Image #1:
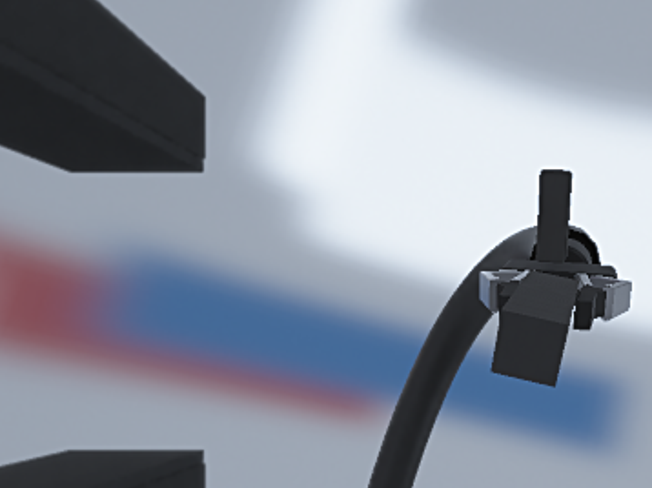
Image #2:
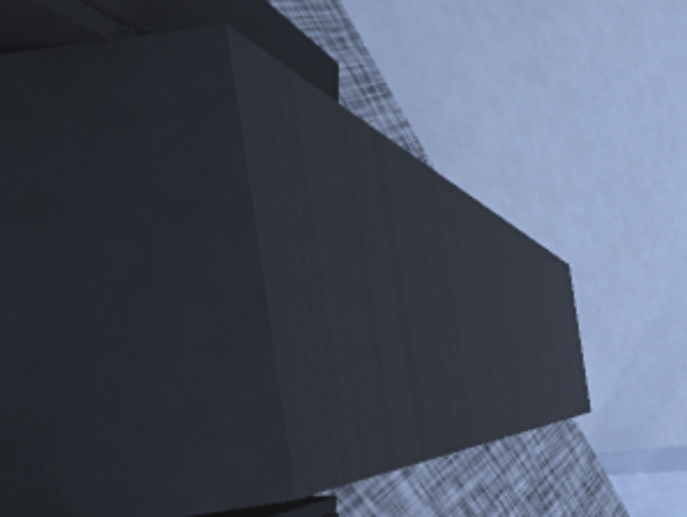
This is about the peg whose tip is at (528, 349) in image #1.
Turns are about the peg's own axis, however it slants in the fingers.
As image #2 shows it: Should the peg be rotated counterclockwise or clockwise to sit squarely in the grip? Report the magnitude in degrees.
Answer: 9° clockwise

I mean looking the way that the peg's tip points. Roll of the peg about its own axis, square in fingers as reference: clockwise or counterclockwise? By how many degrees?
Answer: 9° counterclockwise

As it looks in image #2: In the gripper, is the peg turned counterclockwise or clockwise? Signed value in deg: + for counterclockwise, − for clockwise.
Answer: 9

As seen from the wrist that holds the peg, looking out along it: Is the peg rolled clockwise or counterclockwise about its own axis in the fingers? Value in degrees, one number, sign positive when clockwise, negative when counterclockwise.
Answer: -9

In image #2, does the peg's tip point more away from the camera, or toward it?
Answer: Away
